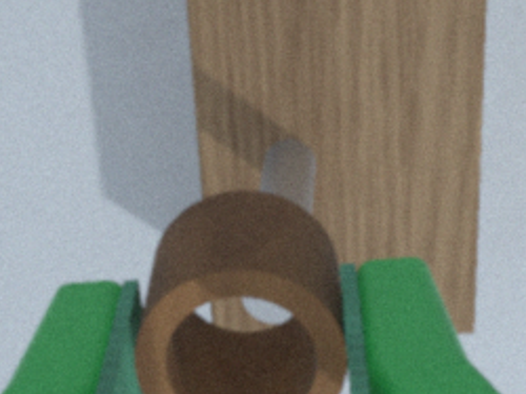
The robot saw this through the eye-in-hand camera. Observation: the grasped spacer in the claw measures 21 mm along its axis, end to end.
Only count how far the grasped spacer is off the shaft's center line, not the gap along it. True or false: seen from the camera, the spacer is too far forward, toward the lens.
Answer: True

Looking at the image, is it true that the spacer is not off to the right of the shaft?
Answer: Yes

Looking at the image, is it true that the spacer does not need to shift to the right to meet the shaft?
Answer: No

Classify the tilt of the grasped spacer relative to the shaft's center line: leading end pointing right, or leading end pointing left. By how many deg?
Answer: Left, 3°

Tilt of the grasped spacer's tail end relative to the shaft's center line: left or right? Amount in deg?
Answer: Right, 3°

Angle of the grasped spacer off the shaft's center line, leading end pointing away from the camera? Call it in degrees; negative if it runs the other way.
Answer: +1
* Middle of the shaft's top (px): (273, 296)
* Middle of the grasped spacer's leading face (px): (245, 273)
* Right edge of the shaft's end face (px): (305, 300)
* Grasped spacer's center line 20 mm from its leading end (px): (241, 358)
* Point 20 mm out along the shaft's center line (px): (265, 369)
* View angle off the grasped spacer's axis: 28°
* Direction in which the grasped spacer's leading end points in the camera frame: [0.02, -0.44, 0.90]
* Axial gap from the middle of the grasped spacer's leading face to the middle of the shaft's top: 25.8 mm
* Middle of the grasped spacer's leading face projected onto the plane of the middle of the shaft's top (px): (260, 187)
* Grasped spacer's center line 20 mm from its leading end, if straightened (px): (231, 360)
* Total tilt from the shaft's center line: 3°
